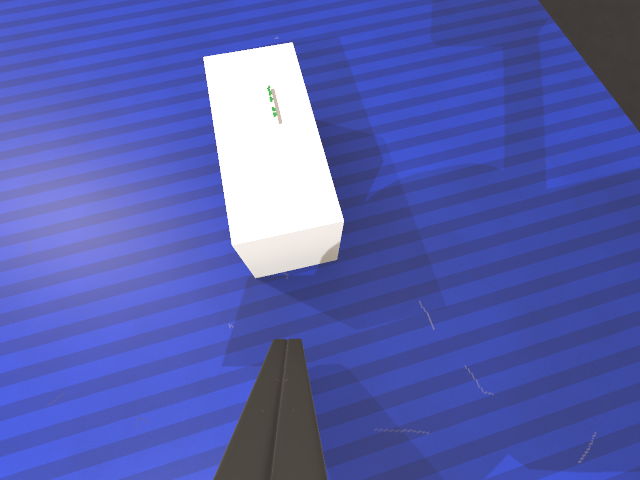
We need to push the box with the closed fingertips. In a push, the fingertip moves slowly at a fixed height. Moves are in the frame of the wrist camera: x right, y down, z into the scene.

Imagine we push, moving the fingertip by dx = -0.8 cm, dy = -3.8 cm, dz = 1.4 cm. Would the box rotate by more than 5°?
No.
